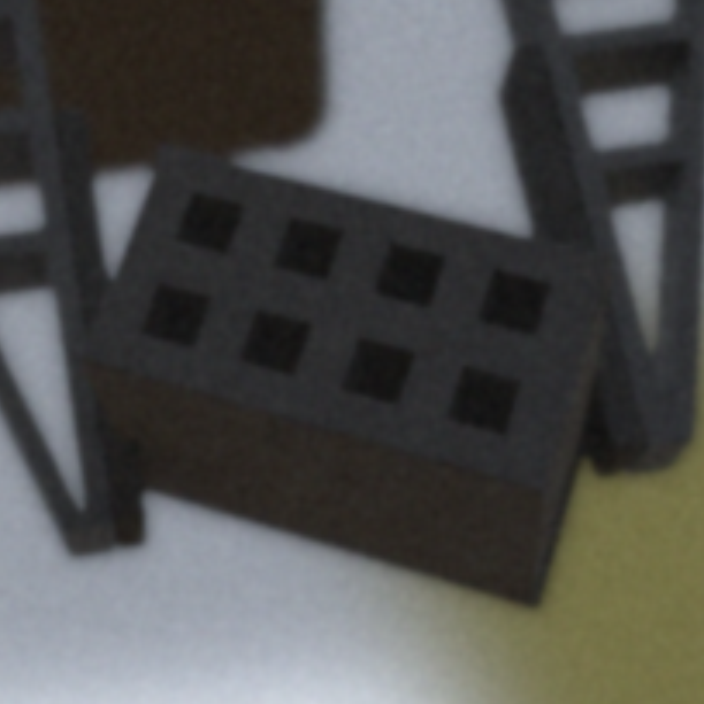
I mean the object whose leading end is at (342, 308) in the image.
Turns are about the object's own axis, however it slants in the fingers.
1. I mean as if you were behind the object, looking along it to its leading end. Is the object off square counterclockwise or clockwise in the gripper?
Counterclockwise
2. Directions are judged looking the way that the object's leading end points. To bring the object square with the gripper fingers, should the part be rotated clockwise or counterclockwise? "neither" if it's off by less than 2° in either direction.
Clockwise
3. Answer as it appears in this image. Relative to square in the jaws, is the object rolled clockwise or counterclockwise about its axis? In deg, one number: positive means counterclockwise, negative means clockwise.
-28
